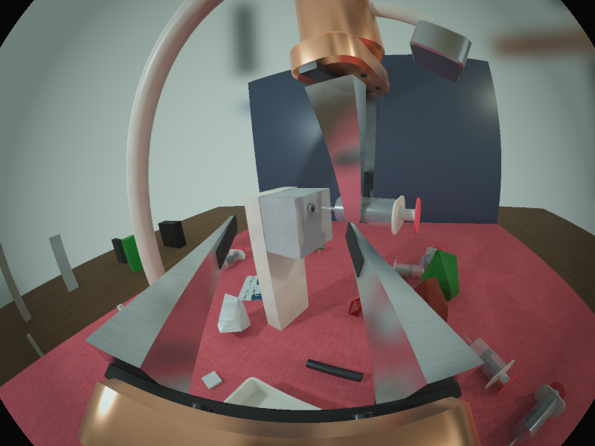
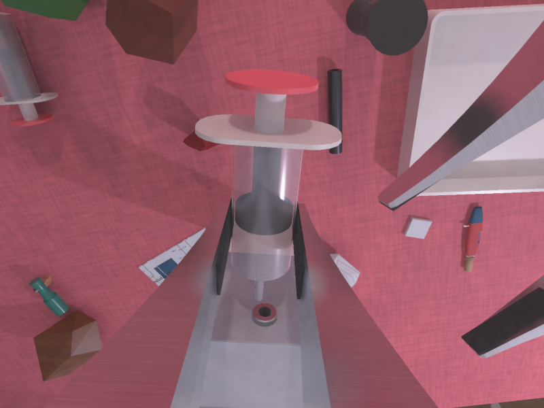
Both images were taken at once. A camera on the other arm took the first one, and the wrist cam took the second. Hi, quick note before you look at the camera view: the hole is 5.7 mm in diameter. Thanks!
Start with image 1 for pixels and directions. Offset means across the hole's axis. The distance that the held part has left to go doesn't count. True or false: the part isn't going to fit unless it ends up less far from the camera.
True

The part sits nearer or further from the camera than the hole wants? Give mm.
Further, 2.8 mm.

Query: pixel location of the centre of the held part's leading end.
(321, 208)

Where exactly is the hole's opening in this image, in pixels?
(312, 208)

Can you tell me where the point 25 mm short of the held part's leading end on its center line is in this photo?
(346, 209)

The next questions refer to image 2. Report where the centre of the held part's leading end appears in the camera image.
(258, 298)

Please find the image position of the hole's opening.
(264, 311)

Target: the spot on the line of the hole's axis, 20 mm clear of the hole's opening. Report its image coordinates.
(267, 275)

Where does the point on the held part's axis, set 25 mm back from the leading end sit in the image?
(261, 249)

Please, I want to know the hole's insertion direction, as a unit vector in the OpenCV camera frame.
[-0.07, 0.86, 0.50]

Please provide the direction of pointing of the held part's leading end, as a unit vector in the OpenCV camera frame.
[-0.07, 0.86, 0.50]

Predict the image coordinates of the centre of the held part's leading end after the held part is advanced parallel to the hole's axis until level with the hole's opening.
(257, 312)

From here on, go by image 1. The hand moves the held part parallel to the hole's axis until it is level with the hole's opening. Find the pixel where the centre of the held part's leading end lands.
(314, 207)

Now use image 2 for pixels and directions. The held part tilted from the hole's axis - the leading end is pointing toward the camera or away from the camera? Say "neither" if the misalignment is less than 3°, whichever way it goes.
neither
